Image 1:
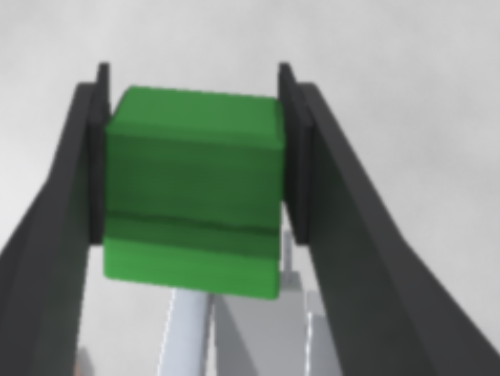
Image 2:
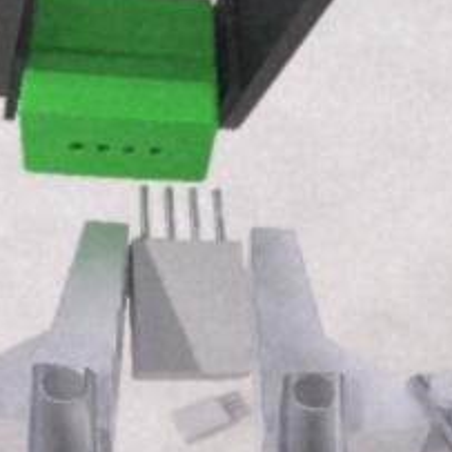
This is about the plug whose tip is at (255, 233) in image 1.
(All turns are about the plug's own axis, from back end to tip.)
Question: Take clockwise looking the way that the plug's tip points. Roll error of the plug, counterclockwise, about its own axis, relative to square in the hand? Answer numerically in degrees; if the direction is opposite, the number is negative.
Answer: -11
